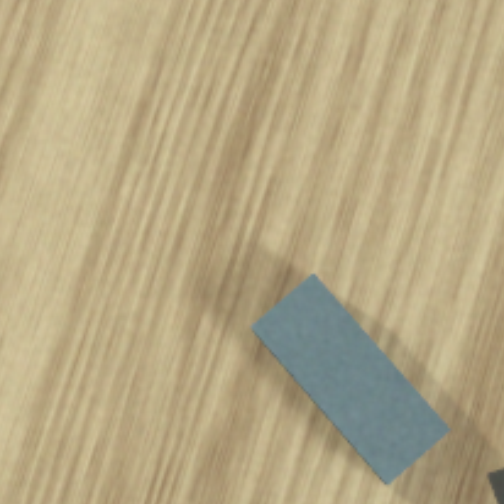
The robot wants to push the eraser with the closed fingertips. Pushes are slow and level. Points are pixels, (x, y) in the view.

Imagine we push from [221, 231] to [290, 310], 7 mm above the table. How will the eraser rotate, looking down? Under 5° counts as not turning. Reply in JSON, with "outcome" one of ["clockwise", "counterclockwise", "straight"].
{"outcome": "straight"}
